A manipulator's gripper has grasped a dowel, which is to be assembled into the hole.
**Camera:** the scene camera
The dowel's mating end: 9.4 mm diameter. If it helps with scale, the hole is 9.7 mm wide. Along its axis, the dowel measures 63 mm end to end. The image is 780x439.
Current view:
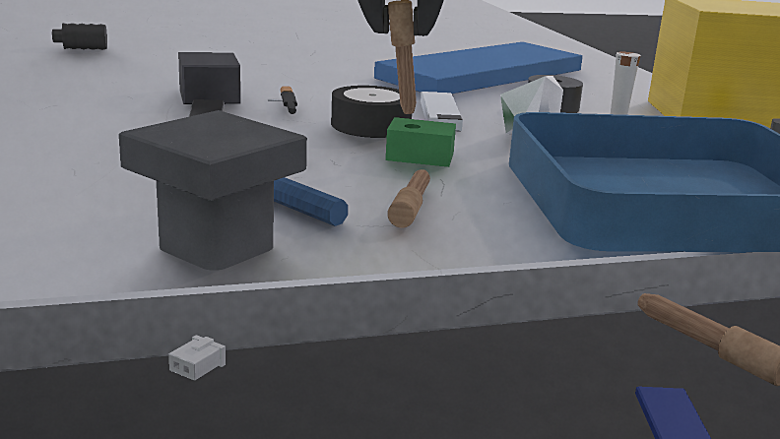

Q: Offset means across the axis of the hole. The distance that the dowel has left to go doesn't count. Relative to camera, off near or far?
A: Near
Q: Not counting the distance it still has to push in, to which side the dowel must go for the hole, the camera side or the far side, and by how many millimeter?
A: To the far side, 5.3 mm.
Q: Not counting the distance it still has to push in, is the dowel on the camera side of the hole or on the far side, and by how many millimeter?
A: On the camera side, 5.3 mm.
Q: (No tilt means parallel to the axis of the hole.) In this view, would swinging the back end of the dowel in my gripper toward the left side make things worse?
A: Yes
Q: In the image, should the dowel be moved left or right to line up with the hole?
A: Right
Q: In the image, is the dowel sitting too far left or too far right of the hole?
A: Left
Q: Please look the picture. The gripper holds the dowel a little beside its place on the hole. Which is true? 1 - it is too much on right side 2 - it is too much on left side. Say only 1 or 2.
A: 2
